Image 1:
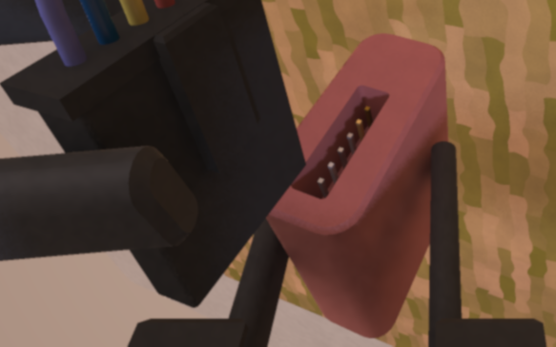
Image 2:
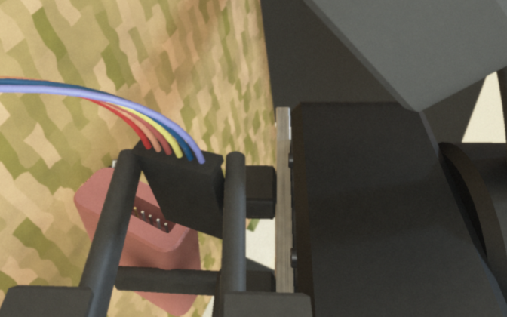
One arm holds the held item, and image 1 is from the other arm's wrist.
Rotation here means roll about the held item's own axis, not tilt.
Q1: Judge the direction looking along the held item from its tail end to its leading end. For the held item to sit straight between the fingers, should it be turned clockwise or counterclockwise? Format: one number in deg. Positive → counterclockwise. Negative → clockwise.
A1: 24
